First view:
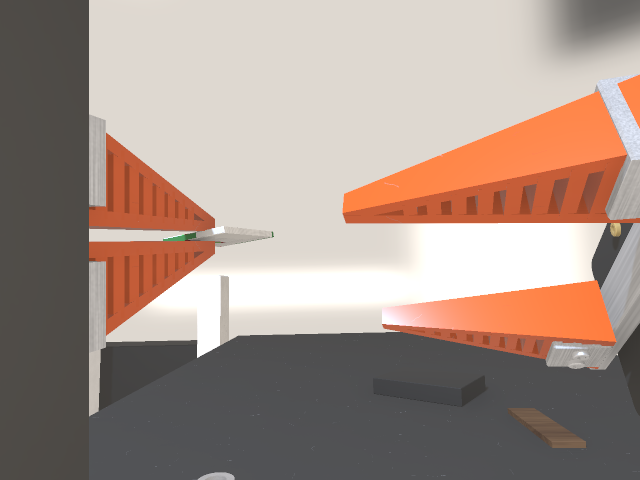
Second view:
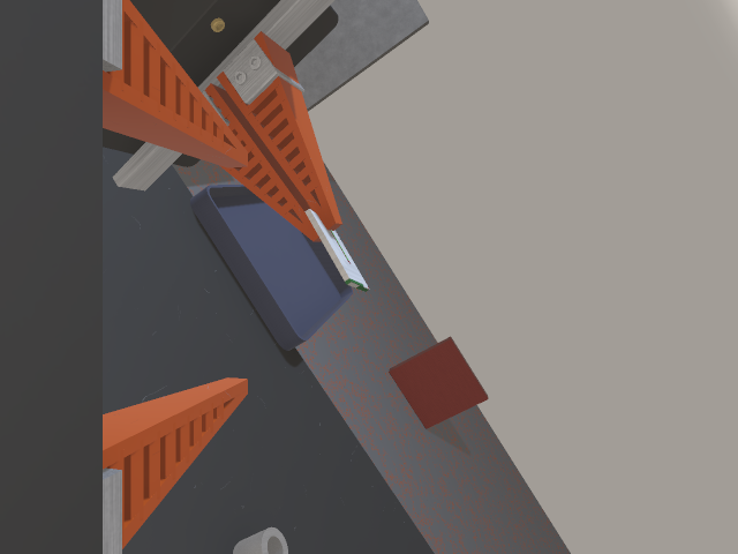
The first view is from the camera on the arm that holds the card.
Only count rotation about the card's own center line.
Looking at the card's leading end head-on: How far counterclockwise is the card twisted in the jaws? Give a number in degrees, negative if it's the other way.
-9.2
